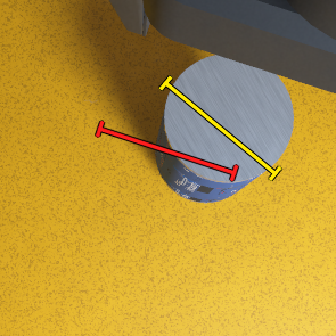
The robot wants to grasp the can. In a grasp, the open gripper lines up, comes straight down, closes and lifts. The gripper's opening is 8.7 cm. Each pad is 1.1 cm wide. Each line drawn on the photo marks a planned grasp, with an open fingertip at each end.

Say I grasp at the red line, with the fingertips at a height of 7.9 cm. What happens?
A finger hits the can on the way in.
